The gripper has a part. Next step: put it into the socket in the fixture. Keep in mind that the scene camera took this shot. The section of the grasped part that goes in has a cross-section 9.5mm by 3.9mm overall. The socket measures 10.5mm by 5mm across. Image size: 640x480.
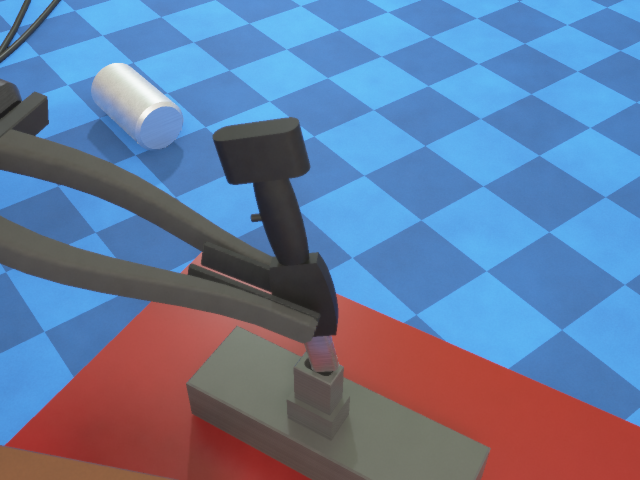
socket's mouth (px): (318, 366)
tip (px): (325, 367)
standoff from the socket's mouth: 1 mm
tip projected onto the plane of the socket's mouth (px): (325, 369)
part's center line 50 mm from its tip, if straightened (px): (327, 262)
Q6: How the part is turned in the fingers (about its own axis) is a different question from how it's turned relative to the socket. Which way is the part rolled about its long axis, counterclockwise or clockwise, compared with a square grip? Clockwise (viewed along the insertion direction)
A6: counterclockwise
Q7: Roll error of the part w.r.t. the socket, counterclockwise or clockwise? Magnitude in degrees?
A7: counterclockwise, 25°
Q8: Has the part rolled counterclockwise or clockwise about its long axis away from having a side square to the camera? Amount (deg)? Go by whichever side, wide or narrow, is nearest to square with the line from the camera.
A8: clockwise, 18°
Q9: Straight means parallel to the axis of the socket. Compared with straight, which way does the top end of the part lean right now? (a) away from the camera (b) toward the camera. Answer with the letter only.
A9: a
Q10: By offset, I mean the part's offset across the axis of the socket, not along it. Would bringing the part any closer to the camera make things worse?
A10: Yes
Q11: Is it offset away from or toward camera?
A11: Toward
